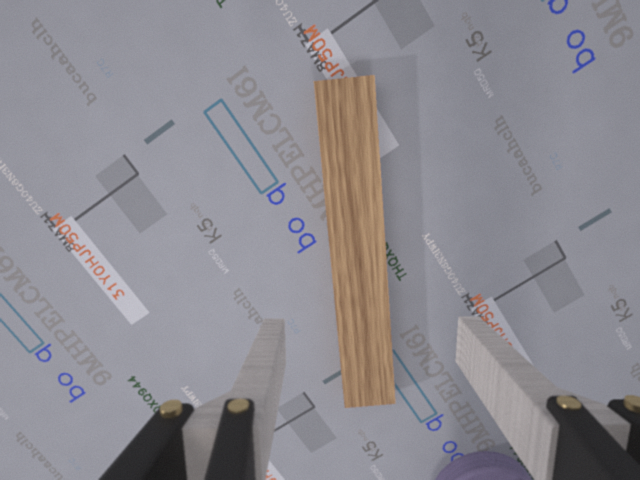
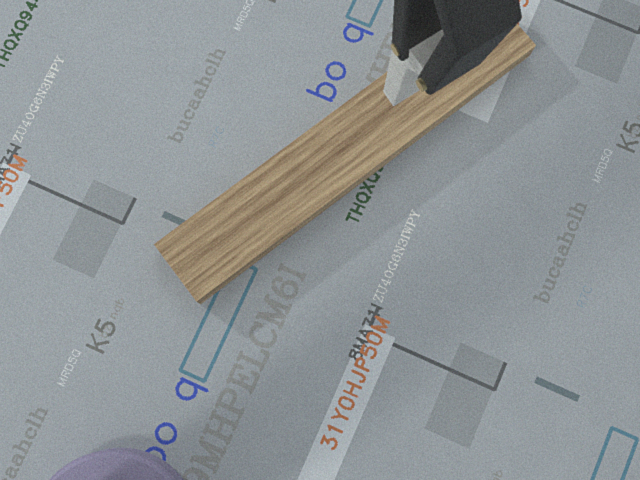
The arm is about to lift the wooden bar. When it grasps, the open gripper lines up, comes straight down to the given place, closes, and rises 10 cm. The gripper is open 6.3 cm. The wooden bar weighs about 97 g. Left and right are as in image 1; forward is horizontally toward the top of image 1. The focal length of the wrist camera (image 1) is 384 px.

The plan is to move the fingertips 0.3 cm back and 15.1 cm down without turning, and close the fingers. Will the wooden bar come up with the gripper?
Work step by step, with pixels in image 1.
Open fingertips: (303, 251) and (387, 250)
Their height above the table: 0.7 cm
Way in: clear.
The fingers overlap it by 0.9 cm from their tips.
Width at the pads: 4.1 cm
Once gripped, the pads press on it head-on.
Weight: about 97 g
Center of mass: (357, 254), 0.3 cm horizontally from the middle of where it's gripped
The pads can hold that.
Answer: Yes

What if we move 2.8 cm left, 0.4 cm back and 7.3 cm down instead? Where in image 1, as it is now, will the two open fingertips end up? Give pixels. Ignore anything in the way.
(247, 286) and (360, 285)

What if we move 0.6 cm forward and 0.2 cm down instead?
(285, 323) and (456, 321)
